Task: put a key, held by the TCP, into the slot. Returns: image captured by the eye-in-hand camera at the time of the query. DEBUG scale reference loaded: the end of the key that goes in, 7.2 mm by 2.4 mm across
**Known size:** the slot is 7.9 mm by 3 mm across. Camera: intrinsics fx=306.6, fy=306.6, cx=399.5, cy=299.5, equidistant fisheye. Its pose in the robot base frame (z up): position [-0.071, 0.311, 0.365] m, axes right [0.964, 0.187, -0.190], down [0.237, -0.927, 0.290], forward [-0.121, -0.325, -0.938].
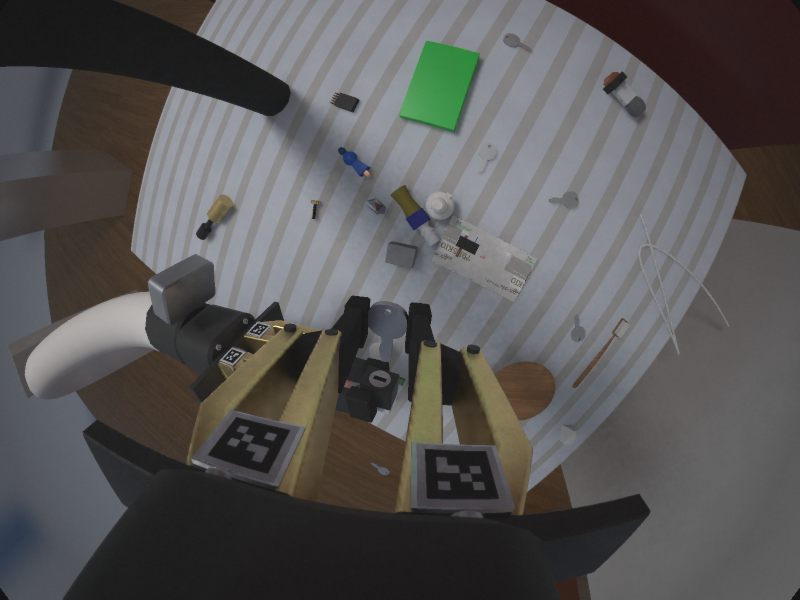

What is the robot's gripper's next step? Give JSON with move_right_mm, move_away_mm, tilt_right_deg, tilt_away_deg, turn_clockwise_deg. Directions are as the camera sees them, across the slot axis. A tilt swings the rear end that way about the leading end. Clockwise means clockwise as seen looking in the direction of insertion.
{"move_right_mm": -1.9, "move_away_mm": 3.6, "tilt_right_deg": -1, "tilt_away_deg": -2, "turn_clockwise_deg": 4}
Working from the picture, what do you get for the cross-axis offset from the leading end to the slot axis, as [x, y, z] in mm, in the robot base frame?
[-2.7, 0.8, -2.9]
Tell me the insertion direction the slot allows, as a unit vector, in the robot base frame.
[0.04, -0.95, -0.30]
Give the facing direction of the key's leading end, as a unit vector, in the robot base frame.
[0.04, -0.96, -0.27]
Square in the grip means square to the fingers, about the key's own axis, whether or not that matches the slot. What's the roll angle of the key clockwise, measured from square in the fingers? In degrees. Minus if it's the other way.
+11
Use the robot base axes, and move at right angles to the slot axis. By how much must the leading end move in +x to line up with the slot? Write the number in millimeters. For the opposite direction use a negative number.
-2.7
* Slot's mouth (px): (379, 378)
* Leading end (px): (384, 360)
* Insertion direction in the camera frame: [-0.08, 0.81, 0.59]
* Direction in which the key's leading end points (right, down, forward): [-0.09, 0.82, 0.56]
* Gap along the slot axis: 20.8 mm
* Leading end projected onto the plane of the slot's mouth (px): (382, 383)
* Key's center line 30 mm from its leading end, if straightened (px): (387, 318)
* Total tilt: 2°
